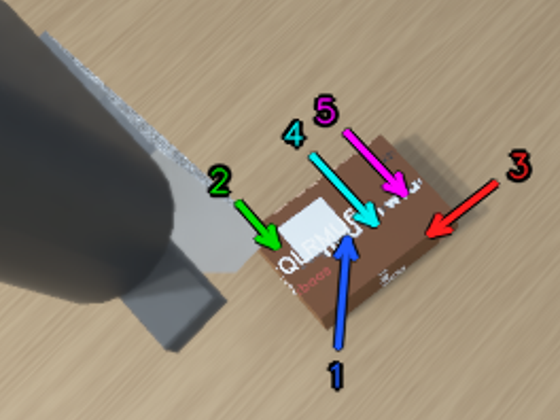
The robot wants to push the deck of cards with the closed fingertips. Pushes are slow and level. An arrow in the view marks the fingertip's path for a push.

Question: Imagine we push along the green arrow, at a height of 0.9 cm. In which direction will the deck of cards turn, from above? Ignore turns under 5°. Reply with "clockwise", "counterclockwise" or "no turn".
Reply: counterclockwise
